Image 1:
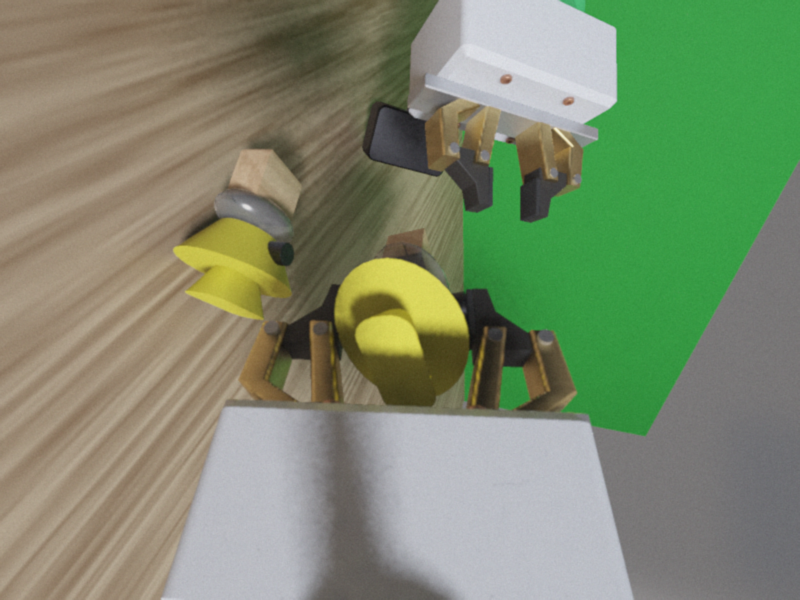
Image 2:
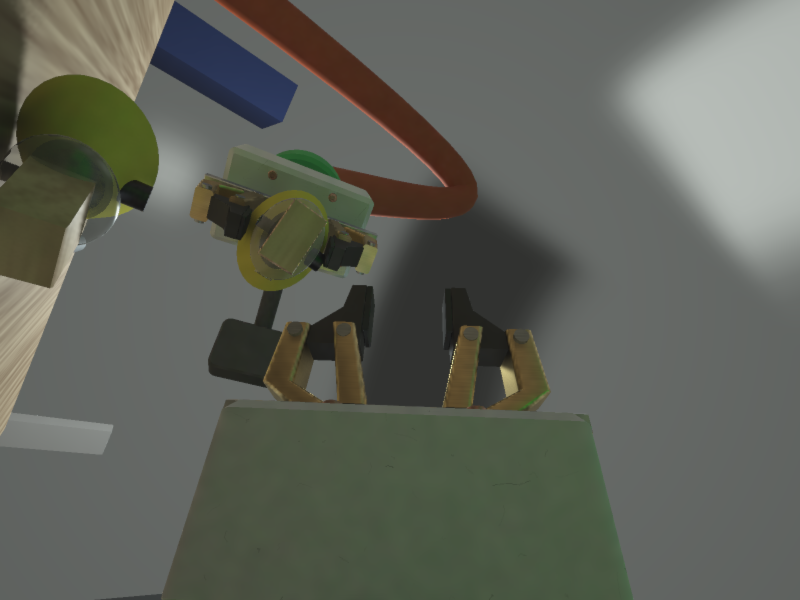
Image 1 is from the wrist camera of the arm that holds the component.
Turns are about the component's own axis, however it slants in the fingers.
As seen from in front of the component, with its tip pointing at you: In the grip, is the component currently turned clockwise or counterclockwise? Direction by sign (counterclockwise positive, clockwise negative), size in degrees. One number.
-16

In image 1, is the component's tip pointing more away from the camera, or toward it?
away
